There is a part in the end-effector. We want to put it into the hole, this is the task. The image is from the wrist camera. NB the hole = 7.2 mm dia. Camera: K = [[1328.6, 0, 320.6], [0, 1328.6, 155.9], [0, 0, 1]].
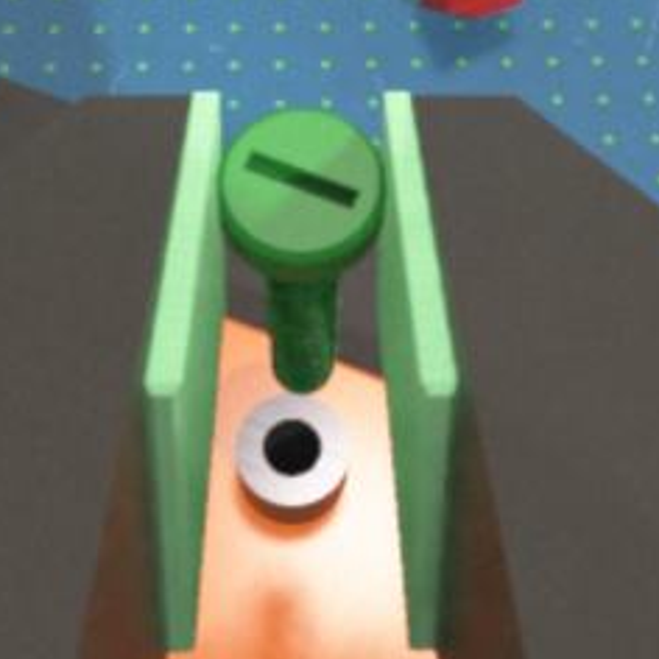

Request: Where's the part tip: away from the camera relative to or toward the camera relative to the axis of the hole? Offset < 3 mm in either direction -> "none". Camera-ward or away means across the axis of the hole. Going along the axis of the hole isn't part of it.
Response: Toward

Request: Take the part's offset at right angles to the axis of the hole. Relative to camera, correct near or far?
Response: Far

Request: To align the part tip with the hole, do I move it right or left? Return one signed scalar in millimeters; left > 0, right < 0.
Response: 1

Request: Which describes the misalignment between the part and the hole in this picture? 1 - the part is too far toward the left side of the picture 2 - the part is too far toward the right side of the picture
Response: 2

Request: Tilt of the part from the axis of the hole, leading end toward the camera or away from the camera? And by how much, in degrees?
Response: 3° away

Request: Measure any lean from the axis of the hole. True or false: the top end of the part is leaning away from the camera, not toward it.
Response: False
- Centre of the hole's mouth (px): (292, 447)
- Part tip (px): (302, 365)
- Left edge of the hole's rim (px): (262, 448)
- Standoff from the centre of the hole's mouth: 39 mm
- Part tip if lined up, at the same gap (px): (289, 324)
